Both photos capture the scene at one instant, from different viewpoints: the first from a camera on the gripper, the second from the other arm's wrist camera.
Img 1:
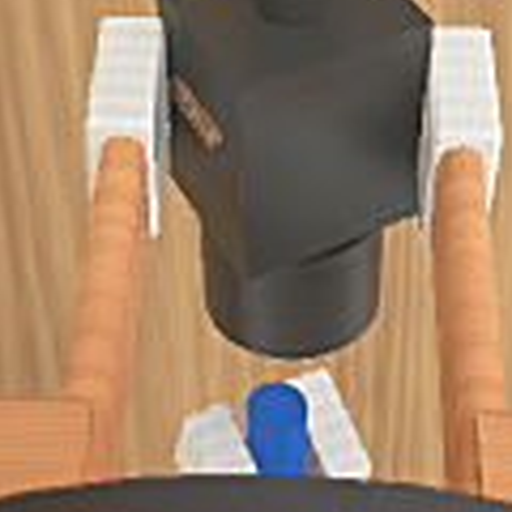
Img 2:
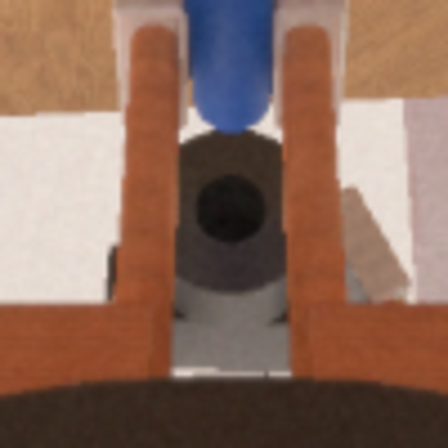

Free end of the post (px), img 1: [276, 407]
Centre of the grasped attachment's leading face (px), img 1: [292, 293]
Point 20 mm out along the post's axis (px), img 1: [279, 302]
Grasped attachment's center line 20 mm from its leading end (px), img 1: [292, 160]
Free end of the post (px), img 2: [232, 96]
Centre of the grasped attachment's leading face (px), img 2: [230, 208]
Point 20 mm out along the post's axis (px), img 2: [234, 175]
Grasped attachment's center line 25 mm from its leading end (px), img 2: [233, 274]
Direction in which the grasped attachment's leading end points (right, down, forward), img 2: [-0.02, -0.42, -0.91]
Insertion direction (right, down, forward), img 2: [-0.02, -0.46, -0.89]
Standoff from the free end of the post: 24.0 mm
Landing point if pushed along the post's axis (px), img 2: [228, 117]
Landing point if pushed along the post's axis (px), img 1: [287, 420]

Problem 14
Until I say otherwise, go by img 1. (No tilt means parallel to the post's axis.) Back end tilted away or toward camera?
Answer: away

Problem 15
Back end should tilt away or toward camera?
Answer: toward

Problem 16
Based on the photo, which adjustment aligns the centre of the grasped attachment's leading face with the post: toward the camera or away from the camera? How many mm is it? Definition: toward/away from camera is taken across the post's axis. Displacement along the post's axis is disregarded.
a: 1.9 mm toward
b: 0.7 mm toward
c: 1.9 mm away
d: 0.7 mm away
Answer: c

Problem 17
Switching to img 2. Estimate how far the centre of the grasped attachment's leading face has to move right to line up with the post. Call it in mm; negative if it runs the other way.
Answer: 0.5
